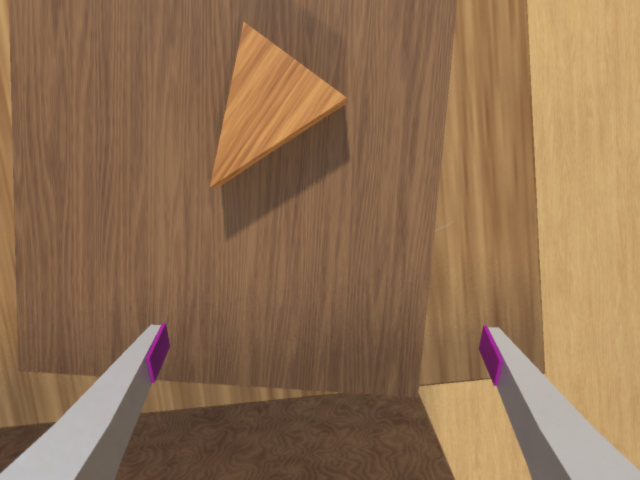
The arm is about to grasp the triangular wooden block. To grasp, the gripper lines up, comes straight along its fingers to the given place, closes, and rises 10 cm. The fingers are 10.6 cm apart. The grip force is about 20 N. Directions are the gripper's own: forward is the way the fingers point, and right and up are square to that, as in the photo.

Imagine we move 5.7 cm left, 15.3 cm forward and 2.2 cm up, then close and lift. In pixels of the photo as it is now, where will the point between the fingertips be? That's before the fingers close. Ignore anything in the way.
(230, 140)

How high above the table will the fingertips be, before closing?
1.8 cm

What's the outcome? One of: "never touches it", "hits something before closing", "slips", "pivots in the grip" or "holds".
holds

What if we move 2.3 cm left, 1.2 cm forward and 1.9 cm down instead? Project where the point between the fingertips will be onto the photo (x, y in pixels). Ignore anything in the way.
(262, 355)

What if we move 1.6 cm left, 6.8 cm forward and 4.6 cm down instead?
(292, 320)
